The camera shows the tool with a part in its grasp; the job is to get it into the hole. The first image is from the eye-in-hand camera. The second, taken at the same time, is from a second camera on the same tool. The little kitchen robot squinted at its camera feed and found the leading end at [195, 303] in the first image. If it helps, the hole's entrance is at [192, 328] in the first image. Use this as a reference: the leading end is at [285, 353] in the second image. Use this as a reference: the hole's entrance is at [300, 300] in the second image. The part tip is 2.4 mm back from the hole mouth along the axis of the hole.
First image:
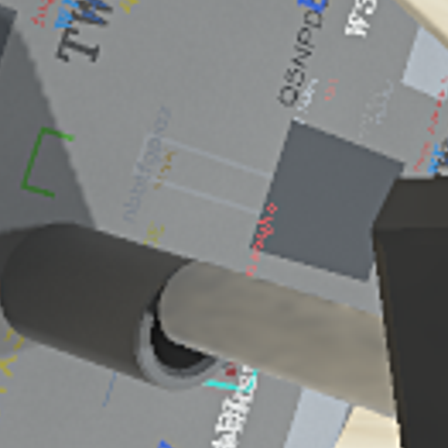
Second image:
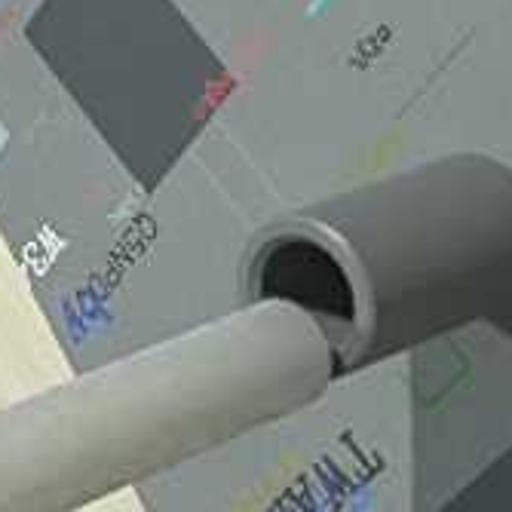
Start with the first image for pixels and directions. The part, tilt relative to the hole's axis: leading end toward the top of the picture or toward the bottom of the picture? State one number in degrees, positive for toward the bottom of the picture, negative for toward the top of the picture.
0

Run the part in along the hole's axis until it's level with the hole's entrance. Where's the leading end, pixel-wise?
[181, 298]

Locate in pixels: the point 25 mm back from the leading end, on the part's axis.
[347, 353]

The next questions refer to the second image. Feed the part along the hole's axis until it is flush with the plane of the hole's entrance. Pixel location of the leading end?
[302, 346]

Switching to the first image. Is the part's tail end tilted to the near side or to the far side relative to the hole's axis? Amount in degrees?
near side, 1°

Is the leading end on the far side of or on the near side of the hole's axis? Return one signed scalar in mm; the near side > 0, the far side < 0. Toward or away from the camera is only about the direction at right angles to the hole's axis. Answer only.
+3.2

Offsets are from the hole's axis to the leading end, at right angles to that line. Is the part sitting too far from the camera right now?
No

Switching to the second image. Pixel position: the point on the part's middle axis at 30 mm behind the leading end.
[46, 455]

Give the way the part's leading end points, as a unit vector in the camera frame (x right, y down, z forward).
[0.79, -0.27, 0.55]

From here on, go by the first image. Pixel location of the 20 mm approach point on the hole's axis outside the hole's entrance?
[312, 368]
